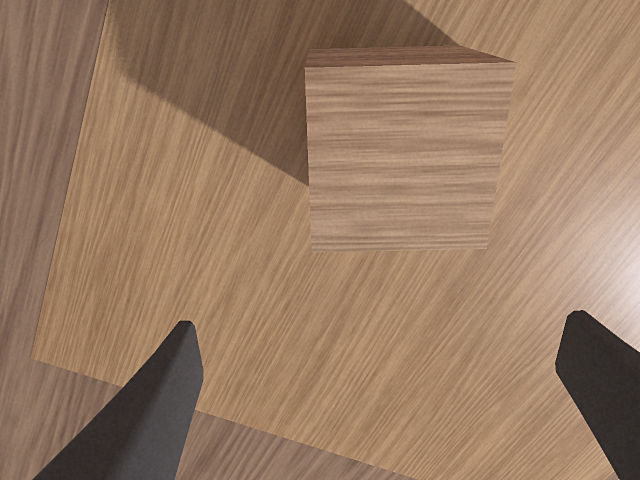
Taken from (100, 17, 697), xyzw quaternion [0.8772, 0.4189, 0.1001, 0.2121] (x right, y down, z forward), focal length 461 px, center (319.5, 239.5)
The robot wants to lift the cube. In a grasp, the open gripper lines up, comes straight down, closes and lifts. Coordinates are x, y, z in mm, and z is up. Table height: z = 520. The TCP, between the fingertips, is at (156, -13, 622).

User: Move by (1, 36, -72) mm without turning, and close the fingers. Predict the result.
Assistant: A finger hits the cube on the way in.

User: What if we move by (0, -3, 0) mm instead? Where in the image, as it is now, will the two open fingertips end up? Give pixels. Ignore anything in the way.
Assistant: (188, 356) and (546, 347)

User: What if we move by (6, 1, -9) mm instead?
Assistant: (228, 336) and (556, 327)
